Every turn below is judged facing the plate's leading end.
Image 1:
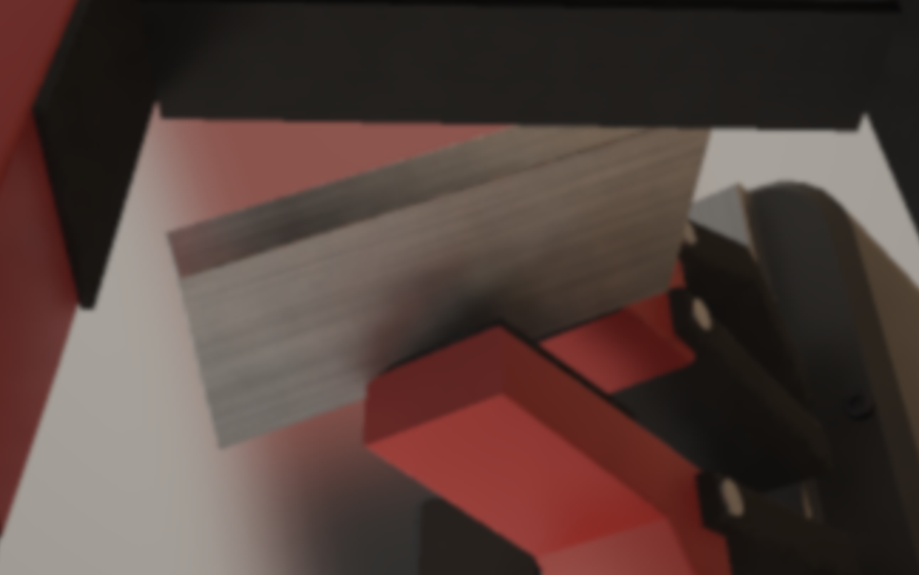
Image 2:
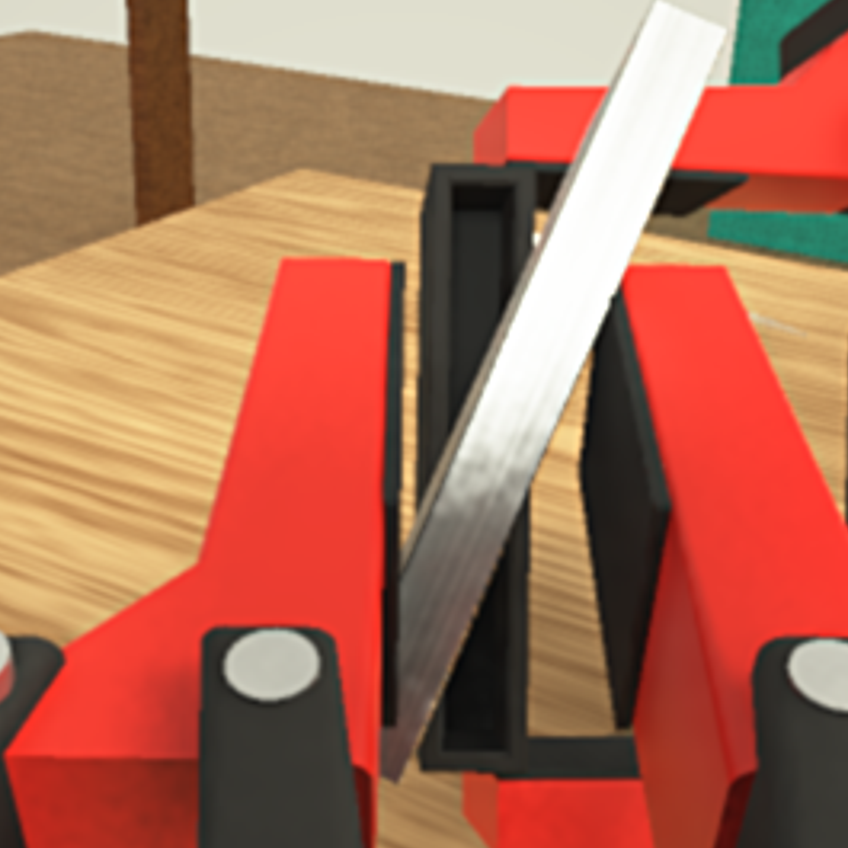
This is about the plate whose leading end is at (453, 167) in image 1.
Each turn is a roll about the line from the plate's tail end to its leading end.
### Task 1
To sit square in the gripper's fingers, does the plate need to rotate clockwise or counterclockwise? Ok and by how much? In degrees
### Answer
Clockwise, 22.7 degrees
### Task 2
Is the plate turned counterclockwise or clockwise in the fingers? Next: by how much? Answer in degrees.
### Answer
Counterclockwise, 22.7 degrees
